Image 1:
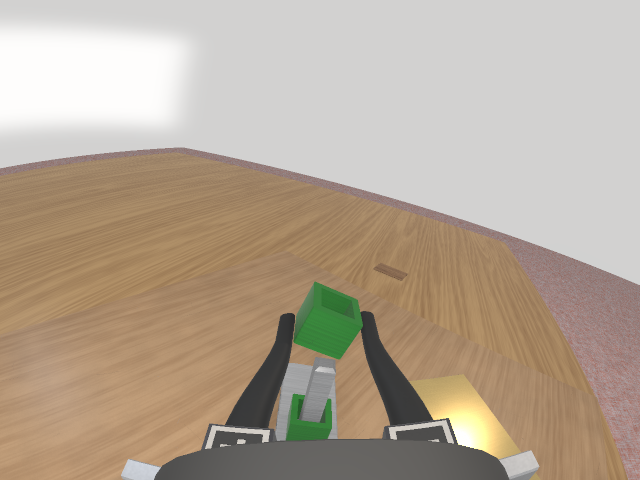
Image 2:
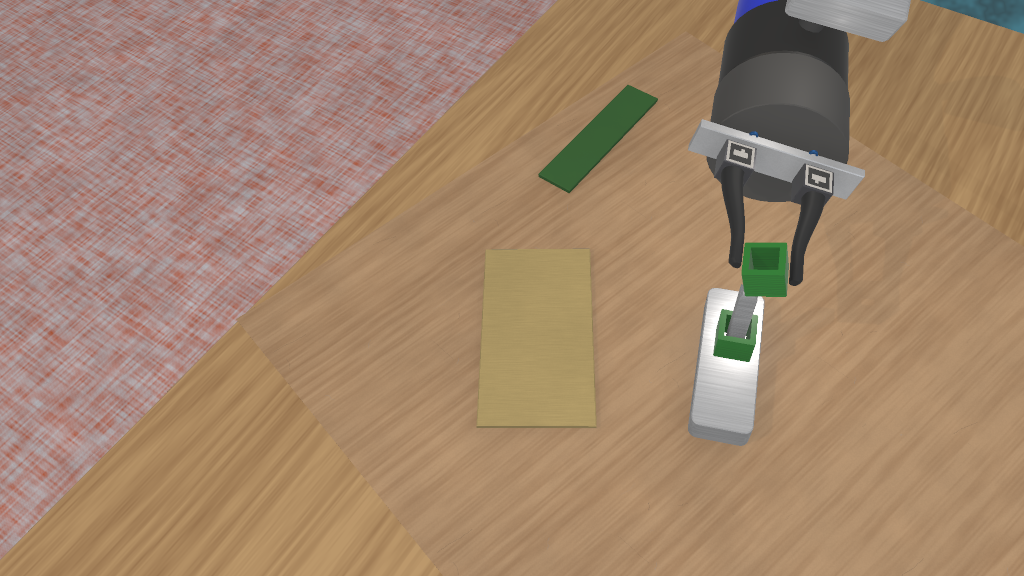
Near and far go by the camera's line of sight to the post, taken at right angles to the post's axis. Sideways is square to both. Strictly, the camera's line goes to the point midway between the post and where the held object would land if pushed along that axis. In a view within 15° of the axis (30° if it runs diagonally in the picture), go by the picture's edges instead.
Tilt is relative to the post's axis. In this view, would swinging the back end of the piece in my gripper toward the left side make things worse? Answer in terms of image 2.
Yes
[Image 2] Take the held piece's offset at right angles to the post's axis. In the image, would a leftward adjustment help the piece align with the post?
Yes
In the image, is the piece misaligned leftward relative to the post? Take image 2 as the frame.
No
